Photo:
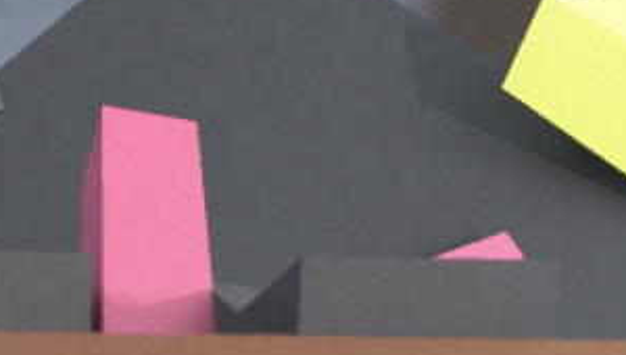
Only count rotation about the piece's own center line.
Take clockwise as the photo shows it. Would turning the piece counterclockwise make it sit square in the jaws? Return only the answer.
Yes
